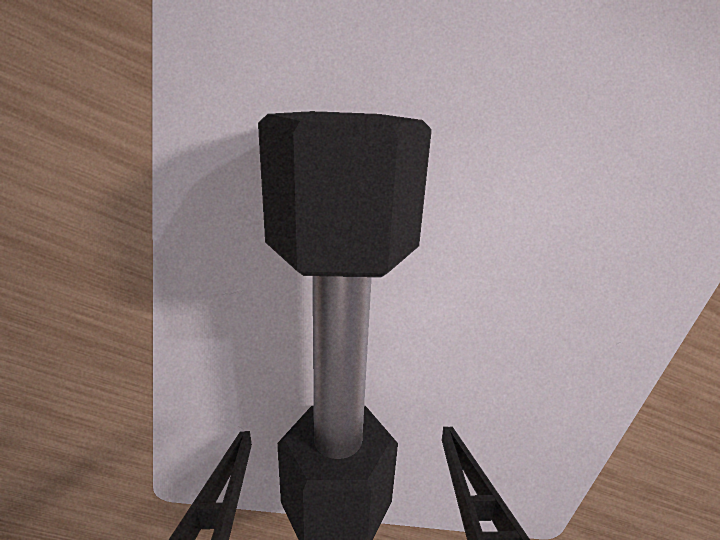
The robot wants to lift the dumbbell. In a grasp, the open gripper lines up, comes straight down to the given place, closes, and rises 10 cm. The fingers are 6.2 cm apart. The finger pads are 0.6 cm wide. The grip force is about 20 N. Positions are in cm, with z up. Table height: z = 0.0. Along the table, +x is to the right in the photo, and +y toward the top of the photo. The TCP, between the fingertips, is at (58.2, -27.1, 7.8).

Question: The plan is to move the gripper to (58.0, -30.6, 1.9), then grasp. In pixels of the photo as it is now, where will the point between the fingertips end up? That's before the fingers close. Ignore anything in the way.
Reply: (343, 394)

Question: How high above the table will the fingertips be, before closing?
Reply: 1.9 cm

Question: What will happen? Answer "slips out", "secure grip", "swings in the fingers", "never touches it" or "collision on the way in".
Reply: swings in the fingers

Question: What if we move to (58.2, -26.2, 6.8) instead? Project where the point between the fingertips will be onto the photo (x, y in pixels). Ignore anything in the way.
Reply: (346, 392)

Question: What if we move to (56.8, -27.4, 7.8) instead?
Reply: (305, 443)

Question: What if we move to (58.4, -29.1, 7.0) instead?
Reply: (355, 459)

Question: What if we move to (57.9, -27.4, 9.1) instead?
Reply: (337, 477)
